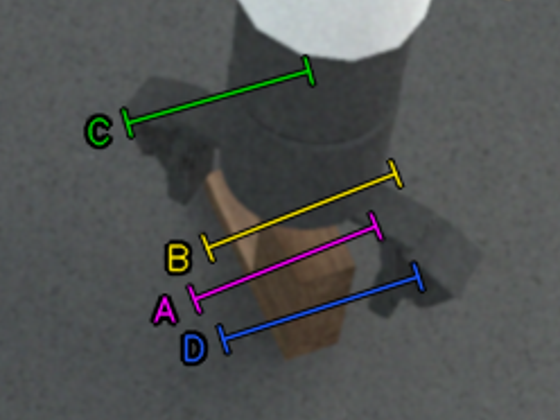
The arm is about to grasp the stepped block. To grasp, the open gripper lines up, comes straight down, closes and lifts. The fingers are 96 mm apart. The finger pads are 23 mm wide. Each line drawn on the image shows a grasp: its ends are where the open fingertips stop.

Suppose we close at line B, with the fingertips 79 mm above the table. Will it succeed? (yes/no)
no
